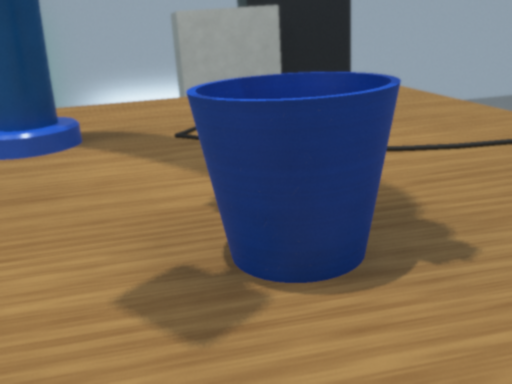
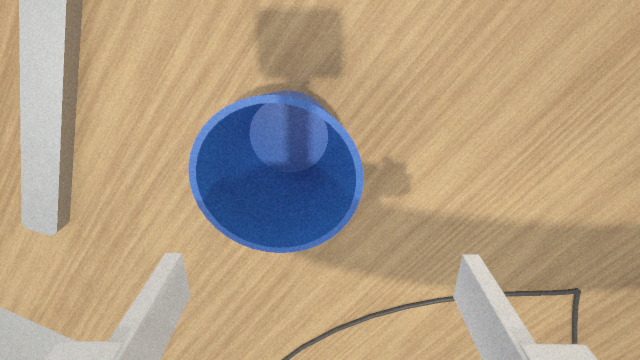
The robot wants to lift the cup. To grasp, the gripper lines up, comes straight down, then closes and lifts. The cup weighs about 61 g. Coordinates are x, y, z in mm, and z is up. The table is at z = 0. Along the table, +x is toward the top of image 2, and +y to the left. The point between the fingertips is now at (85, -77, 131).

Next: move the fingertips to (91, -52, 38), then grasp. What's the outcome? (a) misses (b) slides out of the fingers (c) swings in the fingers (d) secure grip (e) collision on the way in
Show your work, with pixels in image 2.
Open fingertips: (200, 156) and (360, 157)
Their height above the table: 38 mm
Way in: clear.
The fingers overlap it by 36 mm from their tips.
Width at the pads: 83 mm
Once gripped, the pads press on it head-on.
Weight: about 61 g
Center of mass: (284, 152), 1 mm horizontally from the middle of where it's gripped
The pads can hold that.
Answer: d
